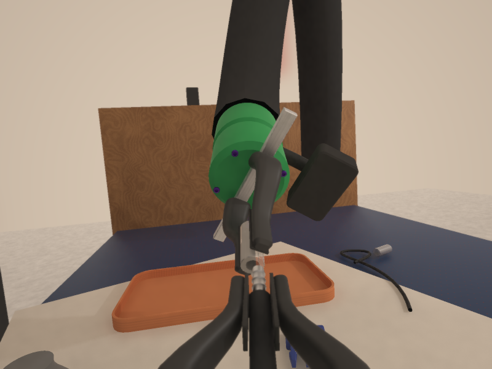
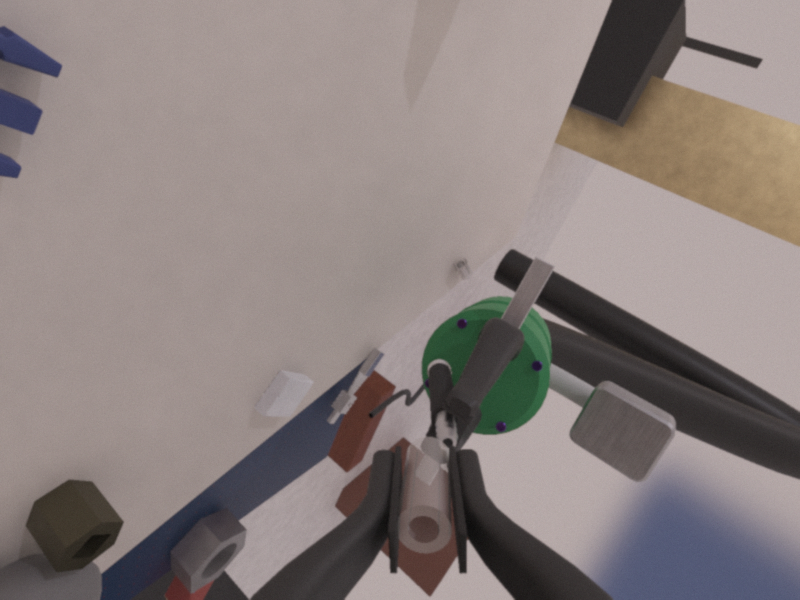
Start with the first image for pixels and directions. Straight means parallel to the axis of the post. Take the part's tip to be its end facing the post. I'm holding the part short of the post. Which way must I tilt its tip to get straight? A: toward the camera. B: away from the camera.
B

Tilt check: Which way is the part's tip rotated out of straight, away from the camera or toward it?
The tip is rotated 3° toward the camera.

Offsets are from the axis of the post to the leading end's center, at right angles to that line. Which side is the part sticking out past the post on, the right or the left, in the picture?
left

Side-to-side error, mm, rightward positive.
-2.6 mm

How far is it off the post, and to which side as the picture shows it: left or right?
2.6 mm to the left

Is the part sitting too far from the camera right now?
Yes

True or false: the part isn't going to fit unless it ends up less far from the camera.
True
